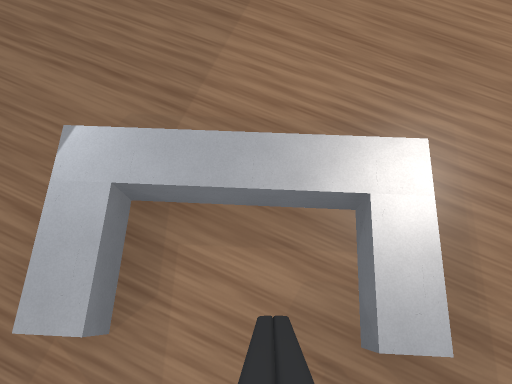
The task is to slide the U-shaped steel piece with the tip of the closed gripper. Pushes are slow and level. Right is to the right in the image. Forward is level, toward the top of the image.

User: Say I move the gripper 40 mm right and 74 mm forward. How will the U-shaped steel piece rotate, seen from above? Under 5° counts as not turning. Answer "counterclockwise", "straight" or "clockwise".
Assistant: counterclockwise

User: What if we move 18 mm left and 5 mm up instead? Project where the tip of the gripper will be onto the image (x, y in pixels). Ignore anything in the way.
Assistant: (227, 327)

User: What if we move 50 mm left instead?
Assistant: (149, 326)
